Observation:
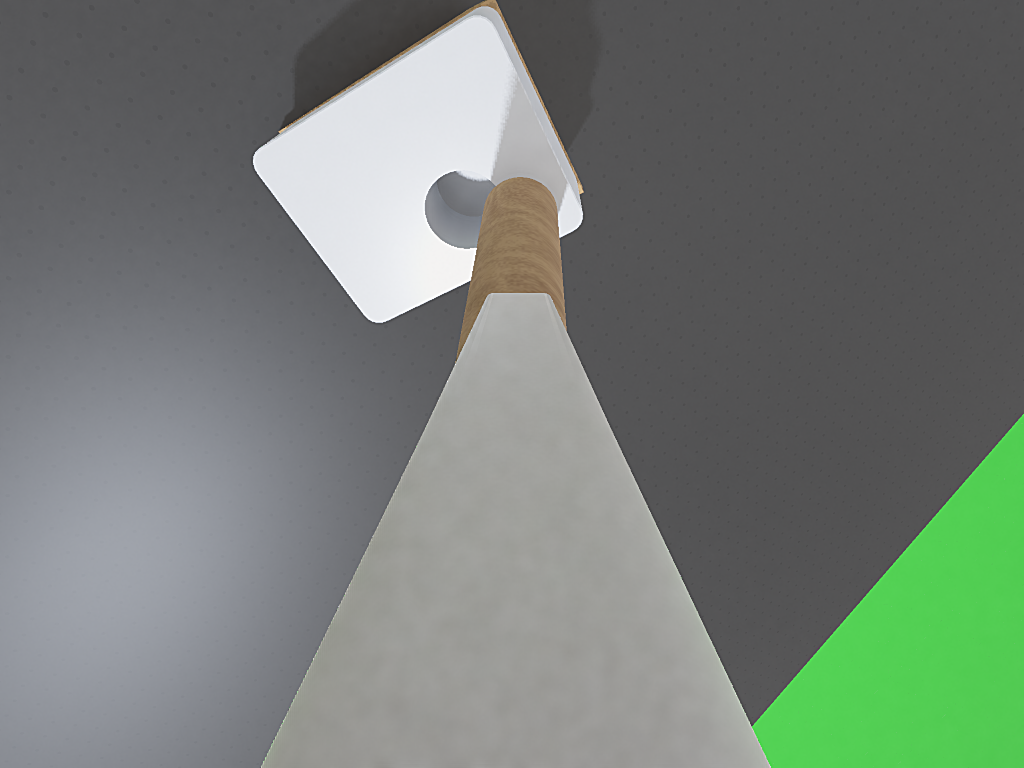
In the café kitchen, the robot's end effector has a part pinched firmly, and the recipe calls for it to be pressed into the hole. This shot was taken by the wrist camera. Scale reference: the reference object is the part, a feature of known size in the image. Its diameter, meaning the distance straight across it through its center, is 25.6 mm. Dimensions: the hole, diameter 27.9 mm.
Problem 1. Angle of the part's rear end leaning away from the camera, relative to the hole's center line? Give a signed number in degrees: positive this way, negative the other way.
1.4
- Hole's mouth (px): (464, 211)
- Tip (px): (520, 214)
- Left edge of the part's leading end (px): (484, 207)
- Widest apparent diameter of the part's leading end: 74 px
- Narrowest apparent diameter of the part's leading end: 71 px
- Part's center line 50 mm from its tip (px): (516, 281)
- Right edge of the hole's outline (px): (504, 218)
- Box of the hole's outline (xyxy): [424, 170, 504, 248]
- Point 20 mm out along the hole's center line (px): (458, 232)
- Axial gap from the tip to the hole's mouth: 0.5 mm
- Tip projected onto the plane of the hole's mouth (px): (520, 213)
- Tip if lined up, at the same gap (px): (464, 211)
